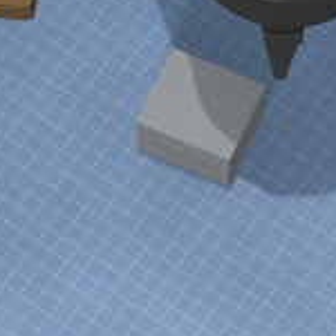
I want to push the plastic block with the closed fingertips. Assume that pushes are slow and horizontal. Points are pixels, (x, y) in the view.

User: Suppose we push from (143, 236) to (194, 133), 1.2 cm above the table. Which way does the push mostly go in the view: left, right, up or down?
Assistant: up

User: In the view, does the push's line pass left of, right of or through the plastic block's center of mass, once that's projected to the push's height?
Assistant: Through it

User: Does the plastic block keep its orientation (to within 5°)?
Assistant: Yes.
